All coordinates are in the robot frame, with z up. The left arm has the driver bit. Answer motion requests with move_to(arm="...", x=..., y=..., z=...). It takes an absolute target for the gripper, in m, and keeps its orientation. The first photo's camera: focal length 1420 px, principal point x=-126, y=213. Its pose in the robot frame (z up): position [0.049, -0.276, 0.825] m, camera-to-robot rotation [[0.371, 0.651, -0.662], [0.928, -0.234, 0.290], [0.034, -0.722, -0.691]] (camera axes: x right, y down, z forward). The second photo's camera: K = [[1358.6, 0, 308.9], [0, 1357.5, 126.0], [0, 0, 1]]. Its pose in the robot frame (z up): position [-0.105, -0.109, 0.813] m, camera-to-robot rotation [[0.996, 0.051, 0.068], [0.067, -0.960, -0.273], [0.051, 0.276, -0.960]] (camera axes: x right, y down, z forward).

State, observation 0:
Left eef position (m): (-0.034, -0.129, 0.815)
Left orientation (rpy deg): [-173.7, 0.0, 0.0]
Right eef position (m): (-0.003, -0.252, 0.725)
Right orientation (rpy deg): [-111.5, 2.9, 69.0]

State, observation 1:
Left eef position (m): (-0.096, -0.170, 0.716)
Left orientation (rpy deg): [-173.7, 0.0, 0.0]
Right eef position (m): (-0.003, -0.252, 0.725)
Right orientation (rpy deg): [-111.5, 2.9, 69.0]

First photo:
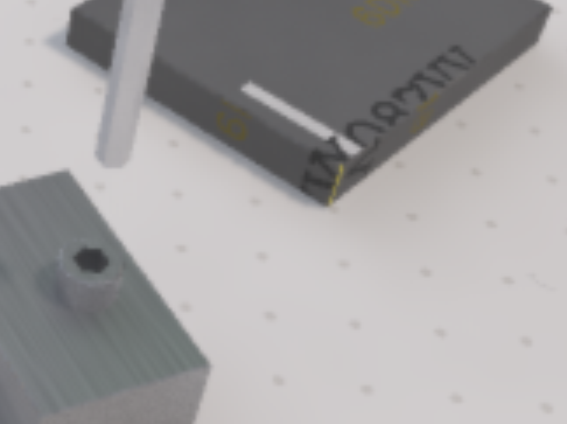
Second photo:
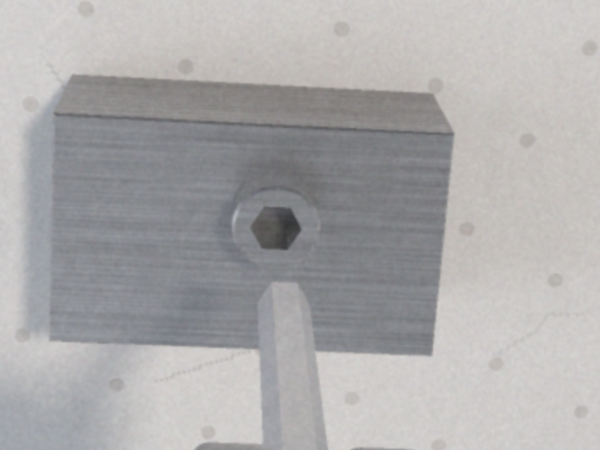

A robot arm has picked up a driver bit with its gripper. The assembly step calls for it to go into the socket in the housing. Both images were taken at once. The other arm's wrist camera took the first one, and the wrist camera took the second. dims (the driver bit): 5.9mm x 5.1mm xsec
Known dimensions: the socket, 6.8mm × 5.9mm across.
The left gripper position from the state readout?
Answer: (-0.096, -0.170, 0.716)

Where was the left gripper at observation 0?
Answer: (-0.034, -0.129, 0.815)

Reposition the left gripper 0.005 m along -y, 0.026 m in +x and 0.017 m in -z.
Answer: move_to(arm="left", x=-0.070, y=-0.175, z=0.699)
